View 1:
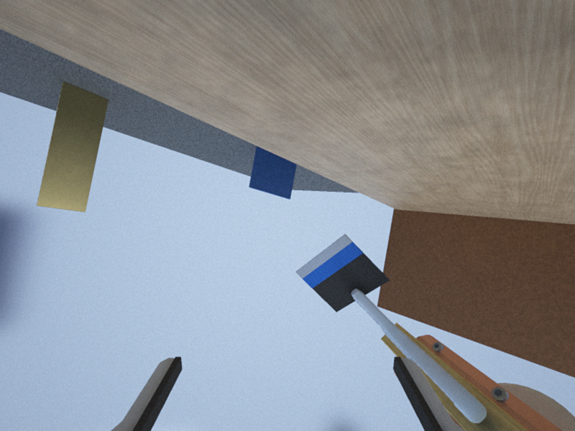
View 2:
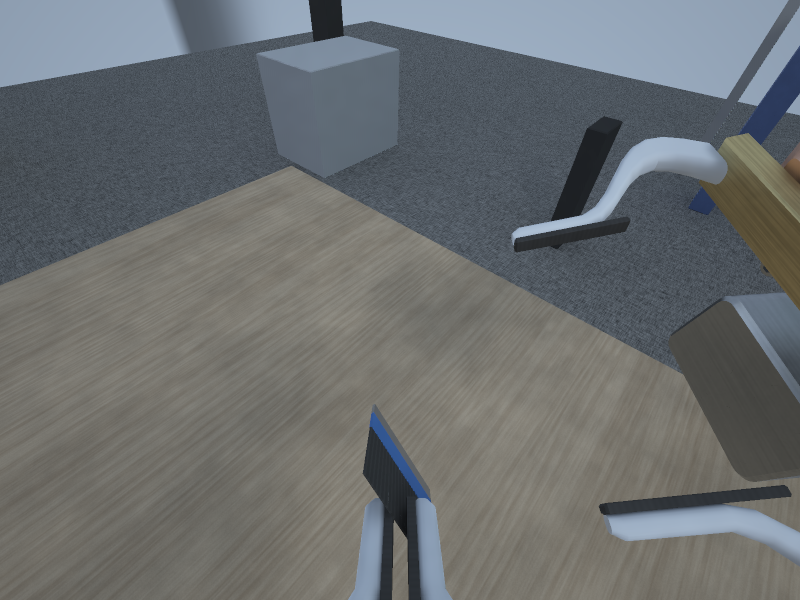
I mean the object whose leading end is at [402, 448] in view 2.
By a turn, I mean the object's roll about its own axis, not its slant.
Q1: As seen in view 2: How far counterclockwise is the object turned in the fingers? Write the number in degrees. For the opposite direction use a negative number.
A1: 30
